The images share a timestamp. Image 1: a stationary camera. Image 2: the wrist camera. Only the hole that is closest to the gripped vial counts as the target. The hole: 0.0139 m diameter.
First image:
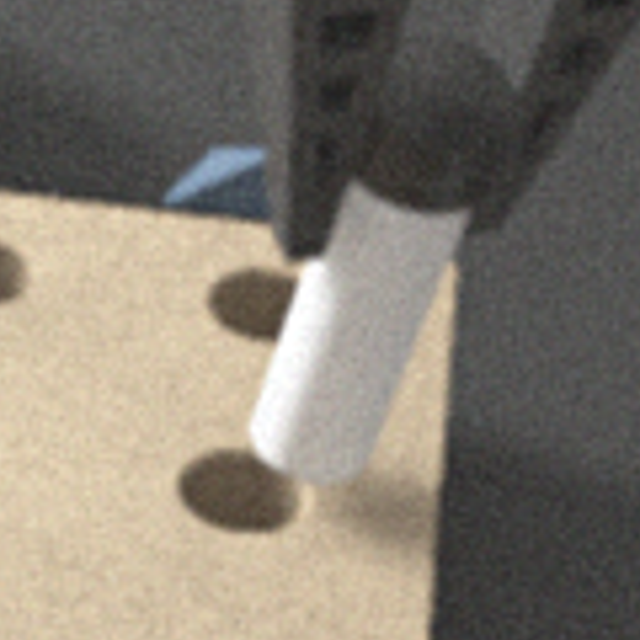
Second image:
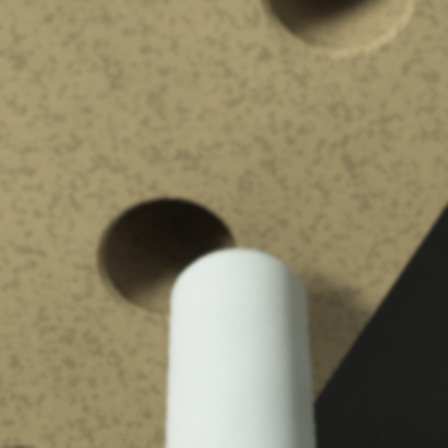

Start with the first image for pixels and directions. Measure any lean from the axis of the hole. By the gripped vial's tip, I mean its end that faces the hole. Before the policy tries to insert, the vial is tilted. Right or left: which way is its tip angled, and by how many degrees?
Left, 7.9 degrees

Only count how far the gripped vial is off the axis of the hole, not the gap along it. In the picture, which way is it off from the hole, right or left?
right

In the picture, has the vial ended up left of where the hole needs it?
No

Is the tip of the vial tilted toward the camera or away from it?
away

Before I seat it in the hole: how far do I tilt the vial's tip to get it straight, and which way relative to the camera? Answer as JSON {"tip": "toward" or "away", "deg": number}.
{"tip": "toward", "deg": 8.3}

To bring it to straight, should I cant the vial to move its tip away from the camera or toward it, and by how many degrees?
Tip toward the camera, 8.3°

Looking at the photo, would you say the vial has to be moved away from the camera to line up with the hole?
No

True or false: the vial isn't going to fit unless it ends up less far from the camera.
True

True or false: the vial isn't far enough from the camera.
False
